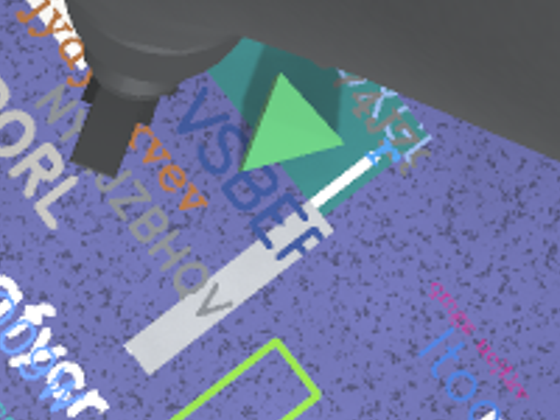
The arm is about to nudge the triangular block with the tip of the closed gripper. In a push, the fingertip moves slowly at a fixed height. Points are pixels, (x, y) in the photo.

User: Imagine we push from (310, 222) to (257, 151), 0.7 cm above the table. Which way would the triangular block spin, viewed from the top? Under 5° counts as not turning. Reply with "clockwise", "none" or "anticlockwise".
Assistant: clockwise

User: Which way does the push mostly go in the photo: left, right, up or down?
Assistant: up
